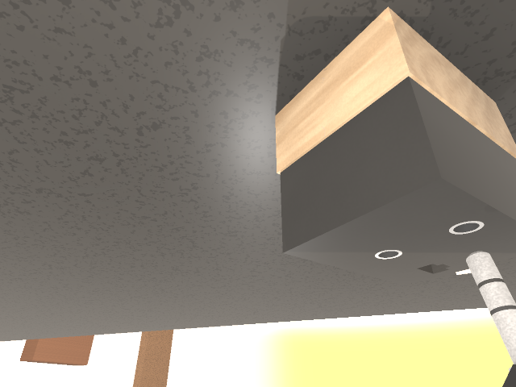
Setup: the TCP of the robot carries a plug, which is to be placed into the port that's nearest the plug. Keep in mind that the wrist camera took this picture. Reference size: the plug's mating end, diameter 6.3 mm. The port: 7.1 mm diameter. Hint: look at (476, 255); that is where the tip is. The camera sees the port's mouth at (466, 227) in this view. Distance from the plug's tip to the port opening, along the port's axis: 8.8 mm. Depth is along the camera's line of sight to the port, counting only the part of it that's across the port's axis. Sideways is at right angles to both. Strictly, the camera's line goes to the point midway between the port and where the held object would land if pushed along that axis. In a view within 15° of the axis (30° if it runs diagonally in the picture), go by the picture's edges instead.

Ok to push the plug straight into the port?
No. Swing the plug's back end 6.3° to the left and 8.9° further from the camera, pivoting on its tip. Then slide it straight in.
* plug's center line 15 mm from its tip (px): (500, 304)
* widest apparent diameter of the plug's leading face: 17 px
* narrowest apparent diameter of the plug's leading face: 7 px
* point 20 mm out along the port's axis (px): (488, 293)
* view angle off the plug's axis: 64.1°
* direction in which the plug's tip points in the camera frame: [0.00, -0.75, 0.66]
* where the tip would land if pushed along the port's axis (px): (467, 227)
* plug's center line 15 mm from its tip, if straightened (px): (494, 308)
